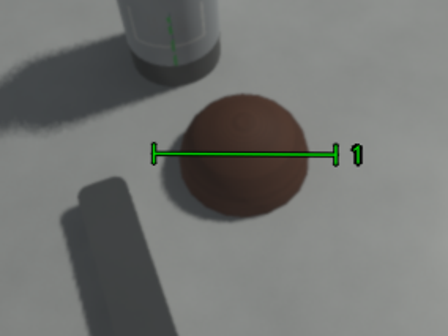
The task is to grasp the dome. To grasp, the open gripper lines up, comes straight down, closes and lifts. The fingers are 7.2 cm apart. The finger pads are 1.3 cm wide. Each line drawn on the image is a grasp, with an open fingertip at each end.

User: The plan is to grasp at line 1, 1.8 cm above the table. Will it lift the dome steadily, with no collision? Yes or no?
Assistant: No
